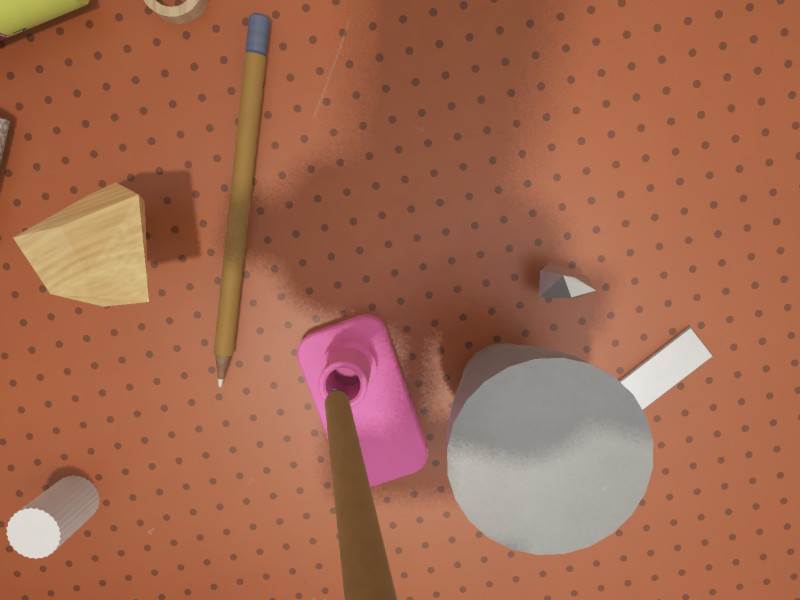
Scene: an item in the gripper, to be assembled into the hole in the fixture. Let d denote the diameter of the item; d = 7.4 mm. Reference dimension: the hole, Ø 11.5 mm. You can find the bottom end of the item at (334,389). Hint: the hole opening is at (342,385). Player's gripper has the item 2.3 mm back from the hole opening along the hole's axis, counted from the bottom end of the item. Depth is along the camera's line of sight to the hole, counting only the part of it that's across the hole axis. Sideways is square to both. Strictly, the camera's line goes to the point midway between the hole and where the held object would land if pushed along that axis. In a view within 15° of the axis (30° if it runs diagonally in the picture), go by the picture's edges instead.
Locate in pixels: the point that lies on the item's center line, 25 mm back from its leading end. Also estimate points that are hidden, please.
(339,416)
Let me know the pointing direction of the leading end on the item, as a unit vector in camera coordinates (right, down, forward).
[-0.16, -0.14, 0.98]
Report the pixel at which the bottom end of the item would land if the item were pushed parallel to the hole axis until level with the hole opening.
(335,387)
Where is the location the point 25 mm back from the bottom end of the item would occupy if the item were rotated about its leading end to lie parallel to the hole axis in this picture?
(324,415)
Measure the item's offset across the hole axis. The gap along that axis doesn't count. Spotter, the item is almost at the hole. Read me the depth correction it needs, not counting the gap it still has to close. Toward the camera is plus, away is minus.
+1 mm
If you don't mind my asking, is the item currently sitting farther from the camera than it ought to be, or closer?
farther
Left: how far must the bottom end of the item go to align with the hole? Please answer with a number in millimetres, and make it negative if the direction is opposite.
-2
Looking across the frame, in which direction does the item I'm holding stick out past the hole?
To the left.
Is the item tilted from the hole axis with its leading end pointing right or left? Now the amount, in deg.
9 deg left
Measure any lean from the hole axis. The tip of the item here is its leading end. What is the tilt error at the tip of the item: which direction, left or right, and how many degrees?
Left, 9°
